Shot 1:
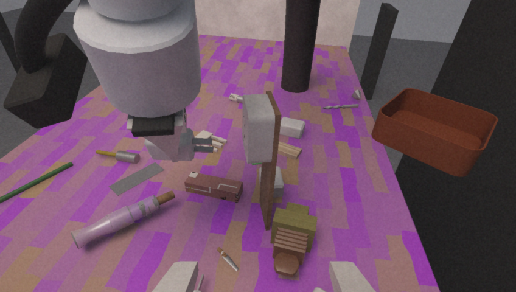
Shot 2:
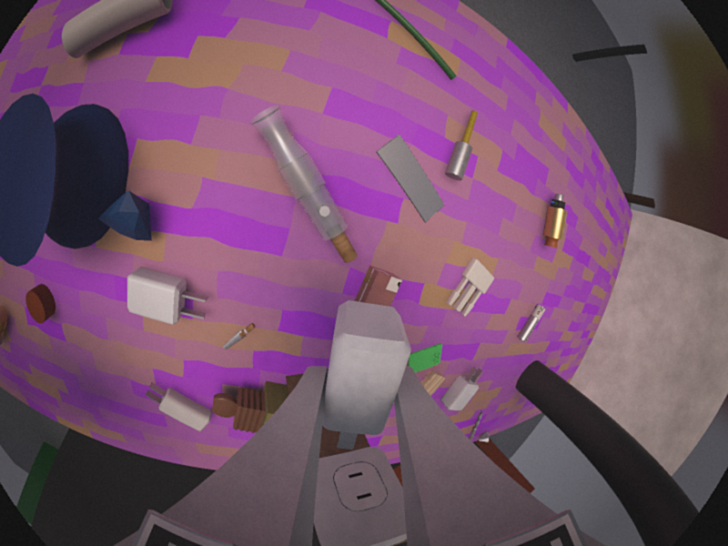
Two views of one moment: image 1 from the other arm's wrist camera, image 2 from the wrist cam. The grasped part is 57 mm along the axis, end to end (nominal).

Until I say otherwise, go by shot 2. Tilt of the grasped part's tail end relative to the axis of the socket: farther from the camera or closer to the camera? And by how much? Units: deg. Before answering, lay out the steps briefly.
If it were straight, the grasped part would be seen about 35° from end-on
It's seen about 38° from end-on
Its tail end leans 38 - 35 = 3° farther from the camera, so its tip points closer to the camera
Final answer: Farther, 3°
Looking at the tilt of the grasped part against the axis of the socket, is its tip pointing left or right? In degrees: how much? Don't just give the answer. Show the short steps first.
Tip at (345, 436)
50 mm back along its center line: (368, 338)
If it were straight, that would be at (341, 340)
The difference has a component of 26.7 px right
At about 3.27 px/mm, that's 26.7 / 3.27 = 8.2 mm
Its tail end leans asin(8.2 / 50) = 9° that way, so its tip points left
Final answer: Left, 9°
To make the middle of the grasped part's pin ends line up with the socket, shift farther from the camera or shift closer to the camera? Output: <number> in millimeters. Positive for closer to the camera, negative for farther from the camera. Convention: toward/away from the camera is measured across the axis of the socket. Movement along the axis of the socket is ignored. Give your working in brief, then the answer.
Shot 2: tip at (345, 436), socket at (359, 485)
Shot 1: tip at (212, 145), socket at (244, 131)
Let g be the gap along the axis, d the offset away from shot 2's camera, and s the offset to the right in shot 2
s ≈ -5.8 mm
In shot 2 it looks 21.6 mm out along the axis: 0.41 g + 0.91 d + 0.05 s = 21.6
In shot 1 it looks 30.2 mm out along the axis: 0.99 g + 0.08 d + 0.07 s = 30.2
Solving: g = 30.1 mm, d = 10.5 mm
Final answer: 10.5
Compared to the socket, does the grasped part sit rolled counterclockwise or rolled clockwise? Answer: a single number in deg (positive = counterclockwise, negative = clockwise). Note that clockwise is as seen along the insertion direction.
-18
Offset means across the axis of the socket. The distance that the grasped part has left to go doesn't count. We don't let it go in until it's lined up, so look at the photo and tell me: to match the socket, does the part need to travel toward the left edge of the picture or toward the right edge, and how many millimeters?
Toward the right edge, 5.8 mm
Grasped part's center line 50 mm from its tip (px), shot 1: (157, 143)
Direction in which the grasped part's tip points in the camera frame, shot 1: [1.00, 0.04, 0.04]
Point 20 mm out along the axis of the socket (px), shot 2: (360, 467)
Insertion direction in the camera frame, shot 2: [-0.01, 0.95, 0.31]
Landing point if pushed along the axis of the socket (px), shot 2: (347, 467)
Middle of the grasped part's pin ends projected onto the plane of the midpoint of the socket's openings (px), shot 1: (244, 143)
